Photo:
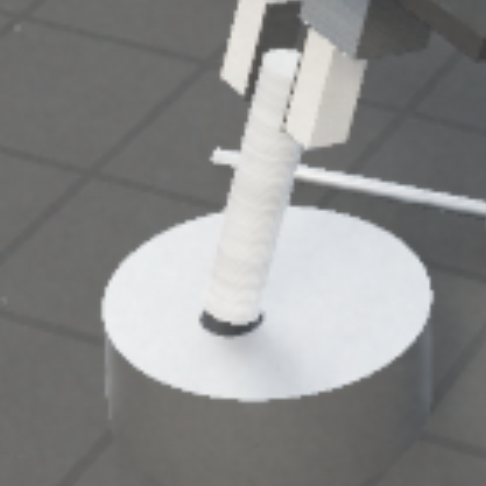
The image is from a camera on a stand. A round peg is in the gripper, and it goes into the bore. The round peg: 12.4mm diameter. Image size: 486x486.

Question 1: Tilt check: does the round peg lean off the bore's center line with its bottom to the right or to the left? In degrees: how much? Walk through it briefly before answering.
Bottom at [231, 306]
50 mm back along its center line: [283, 100]
If it were straight, that would be at [224, 104]
The difference has a component of 59.0 px to the right
At about 4.9 px/mm, that's 59.0 / 4.9 = 12.0 mm
Its top leans asin(12.0 / 50) = 14° that way, so its bottom points to the left
So: 14° left
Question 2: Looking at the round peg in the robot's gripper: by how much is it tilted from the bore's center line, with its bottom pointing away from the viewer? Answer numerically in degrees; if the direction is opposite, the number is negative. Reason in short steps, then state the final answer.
If it were straight, the round peg would be seen about 55° from end-on
It's seen about 59° from end-on
Its top leans 59 - 55 = 4° away from the viewer, so its bottom points toward the viewer
So: -4
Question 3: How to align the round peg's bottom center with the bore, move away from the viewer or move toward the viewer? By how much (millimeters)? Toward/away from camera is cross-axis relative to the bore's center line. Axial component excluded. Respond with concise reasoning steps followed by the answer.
Bottom at [231, 306], bore at [231, 317]
Gap along the axis ≈ 3.0 mm
Pushed straight in, it lands at [232, 318]
Its miss has a component of 0.9 px toward the viewer
Scale that way ≈ 2.8 px/mm
Offset = 0.9 / 2.8 = 0.3 mm
So: 0.3 mm away
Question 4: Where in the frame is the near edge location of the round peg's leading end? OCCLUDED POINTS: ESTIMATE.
[232, 322]
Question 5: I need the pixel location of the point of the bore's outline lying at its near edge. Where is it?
[232, 336]
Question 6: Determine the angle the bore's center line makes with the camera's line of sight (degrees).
54
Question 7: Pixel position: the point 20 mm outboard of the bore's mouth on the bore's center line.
[229, 238]
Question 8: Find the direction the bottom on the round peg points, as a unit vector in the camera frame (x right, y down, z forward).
[-0.26, 0.92, 0.31]
